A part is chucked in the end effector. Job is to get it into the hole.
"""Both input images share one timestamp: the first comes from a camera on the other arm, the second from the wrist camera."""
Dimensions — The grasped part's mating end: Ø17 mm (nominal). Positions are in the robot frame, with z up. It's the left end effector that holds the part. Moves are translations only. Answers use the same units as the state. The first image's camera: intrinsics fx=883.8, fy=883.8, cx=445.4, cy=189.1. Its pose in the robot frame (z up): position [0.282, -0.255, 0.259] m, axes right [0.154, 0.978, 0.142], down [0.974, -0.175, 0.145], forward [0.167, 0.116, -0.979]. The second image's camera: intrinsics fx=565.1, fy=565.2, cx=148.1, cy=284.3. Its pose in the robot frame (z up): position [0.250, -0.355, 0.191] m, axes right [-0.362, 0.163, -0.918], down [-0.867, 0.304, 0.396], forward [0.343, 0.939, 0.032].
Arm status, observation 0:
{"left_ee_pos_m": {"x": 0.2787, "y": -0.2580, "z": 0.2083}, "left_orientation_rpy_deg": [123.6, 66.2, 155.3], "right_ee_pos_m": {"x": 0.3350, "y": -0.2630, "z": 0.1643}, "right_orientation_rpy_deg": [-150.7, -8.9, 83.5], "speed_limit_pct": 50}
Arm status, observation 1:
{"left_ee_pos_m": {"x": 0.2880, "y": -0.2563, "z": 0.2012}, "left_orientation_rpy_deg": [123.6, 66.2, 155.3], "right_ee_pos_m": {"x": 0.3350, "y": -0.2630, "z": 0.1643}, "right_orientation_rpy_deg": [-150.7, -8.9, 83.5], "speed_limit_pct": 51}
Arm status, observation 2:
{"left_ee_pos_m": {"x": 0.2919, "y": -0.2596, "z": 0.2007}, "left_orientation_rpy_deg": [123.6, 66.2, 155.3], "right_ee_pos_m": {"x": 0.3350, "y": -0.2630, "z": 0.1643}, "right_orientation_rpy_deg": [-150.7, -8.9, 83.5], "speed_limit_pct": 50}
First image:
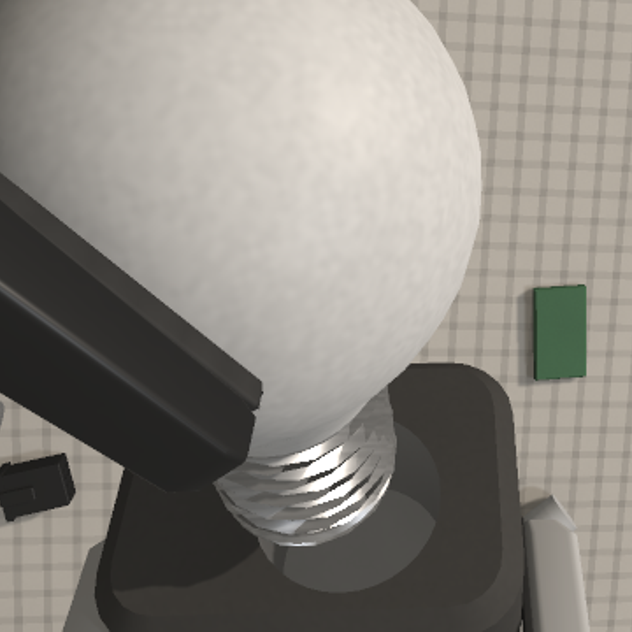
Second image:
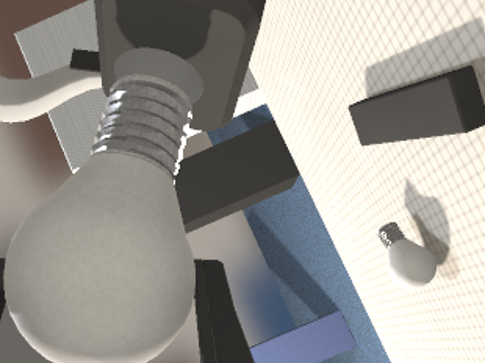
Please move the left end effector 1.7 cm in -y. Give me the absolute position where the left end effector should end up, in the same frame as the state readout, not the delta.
{"x": 0.2919, "y": -0.2766, "z": 0.2007}

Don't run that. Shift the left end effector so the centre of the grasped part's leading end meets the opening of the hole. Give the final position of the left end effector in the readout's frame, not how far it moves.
{"x": 0.2977, "y": -0.2569, "z": 0.1975}
